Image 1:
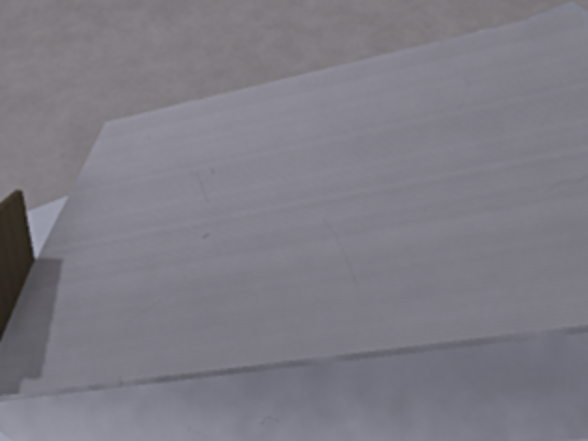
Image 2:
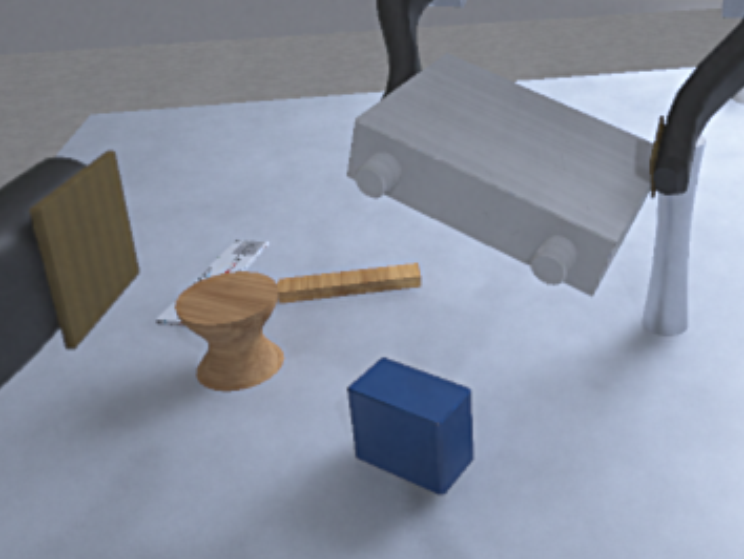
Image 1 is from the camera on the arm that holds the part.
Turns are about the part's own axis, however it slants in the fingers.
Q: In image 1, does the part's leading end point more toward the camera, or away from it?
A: Away
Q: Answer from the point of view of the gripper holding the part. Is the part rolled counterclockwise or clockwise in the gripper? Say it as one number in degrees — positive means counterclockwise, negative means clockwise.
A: 18
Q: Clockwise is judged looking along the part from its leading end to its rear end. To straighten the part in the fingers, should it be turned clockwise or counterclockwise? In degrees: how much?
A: Counterclockwise, 18°
